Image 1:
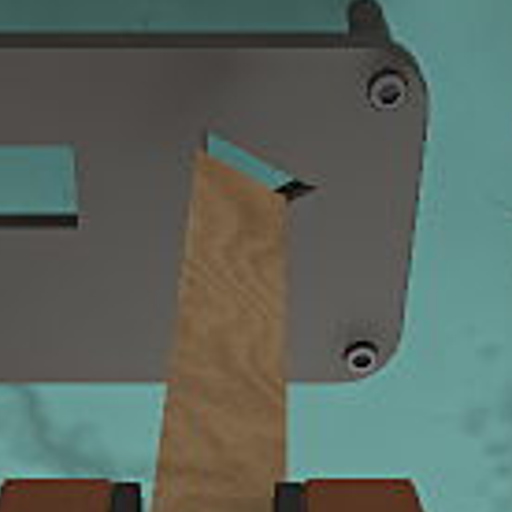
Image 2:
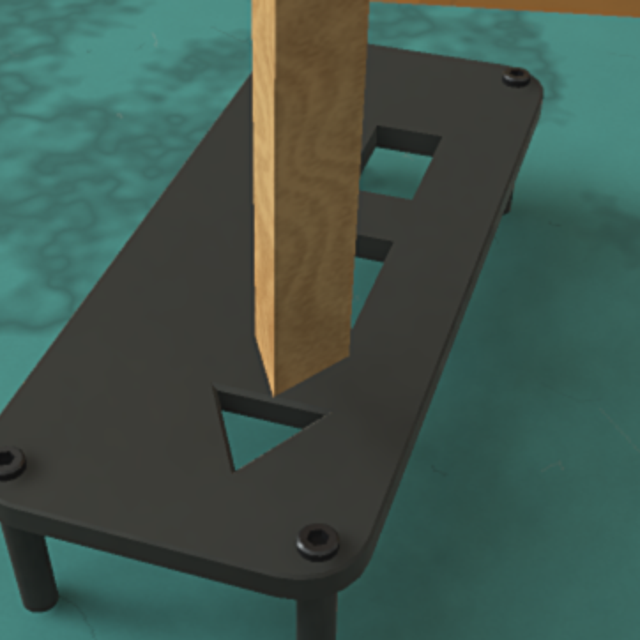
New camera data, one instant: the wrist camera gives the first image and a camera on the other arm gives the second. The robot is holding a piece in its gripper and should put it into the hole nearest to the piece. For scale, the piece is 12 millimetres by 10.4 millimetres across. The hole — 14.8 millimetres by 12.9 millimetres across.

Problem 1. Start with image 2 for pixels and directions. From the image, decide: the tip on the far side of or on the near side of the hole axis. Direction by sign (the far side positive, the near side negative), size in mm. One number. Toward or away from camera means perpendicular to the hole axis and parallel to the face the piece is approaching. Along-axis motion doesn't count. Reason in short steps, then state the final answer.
Image 2: tip at (292, 362), hole at (259, 420)
Image 1: tip at (226, 195), hole at (241, 187)
Let g be the gap along the axis, d the offset away from image 2's camera, and s the offset to the right in image 2
s ≈ 4.2 mm
In image 2 it looks 6.9 mm out along the axis: 0.73 g + 0.69 d - 0.01 s = 6.9
In image 1 it looks -1.8 mm across the axis (right is positive): -0.96 d - 0.28 s = -1.8
Solving: g = 8.9 mm, d = 0.6 mm
Final answer: 0.6
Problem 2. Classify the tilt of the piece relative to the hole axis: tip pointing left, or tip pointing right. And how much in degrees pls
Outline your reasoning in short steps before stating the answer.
Tip at (292, 362)
30 mm back along its center line: (296, 129)
If it were straight, that would be at (291, 136)
The difference has a component of 5.3 px right
At about 9.8 px/mm, that's 5.3 / 9.8 = 0.5 mm
Its rear end leans asin(0.5 / 30) = 1° that way, so its tip points left
Final answer: 1 degree left
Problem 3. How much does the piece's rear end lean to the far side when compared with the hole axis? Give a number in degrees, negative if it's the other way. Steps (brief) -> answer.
If it were straight, the piece would be seen about 49° from end-on
It's seen about 52° from end-on
Its rear end leans 52 - 49 = 3° to the far side, so its tip points to the near side
Final answer: 3
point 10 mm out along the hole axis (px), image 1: (243, 226)
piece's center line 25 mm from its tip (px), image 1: (217, 311)
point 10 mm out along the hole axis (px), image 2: (257, 359)
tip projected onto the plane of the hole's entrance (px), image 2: (293, 416)
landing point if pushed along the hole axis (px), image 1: (225, 160)
